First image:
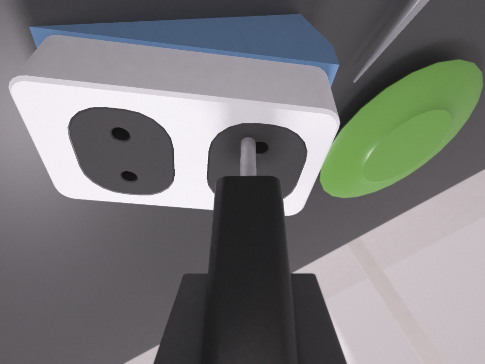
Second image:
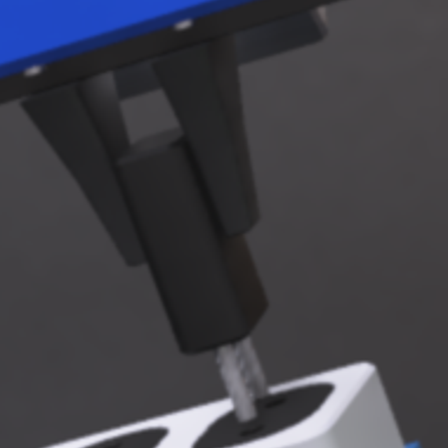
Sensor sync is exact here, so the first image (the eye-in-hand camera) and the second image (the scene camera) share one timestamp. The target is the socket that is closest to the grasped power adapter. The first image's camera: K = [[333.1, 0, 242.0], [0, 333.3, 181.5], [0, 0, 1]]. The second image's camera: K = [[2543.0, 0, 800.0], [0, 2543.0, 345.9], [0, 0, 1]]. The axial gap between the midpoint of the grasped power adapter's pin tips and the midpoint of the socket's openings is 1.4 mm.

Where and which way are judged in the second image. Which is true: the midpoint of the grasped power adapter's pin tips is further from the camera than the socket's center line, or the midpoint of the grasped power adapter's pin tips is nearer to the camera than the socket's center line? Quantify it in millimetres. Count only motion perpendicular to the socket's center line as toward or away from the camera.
Further, 4 mm

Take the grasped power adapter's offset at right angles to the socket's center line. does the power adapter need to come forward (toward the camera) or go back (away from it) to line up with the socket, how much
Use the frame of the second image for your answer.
forward, 4 mm
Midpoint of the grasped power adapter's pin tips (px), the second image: [255, 408]
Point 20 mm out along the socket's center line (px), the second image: [233, 336]
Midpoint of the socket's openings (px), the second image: [264, 416]
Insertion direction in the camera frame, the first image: [0.01, -0.76, 0.65]

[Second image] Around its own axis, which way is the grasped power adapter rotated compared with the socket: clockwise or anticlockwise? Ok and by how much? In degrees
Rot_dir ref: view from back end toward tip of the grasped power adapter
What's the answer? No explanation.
Anticlockwise, 8°

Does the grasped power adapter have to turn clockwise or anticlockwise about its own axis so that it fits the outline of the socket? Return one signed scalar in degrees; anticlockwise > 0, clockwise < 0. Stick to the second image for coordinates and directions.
-8

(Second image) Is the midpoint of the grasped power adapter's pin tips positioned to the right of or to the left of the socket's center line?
Left
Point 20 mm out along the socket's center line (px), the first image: [255, 220]
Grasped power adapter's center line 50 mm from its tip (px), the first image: [249, 327]
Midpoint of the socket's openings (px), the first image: [254, 169]

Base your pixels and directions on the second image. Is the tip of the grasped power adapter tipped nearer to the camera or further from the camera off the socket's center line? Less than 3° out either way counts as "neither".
neither
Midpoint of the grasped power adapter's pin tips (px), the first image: [248, 164]
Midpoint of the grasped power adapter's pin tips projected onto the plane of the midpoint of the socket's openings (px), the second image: [257, 414]
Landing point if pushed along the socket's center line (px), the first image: [248, 161]
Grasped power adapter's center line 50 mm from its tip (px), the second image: [180, 203]
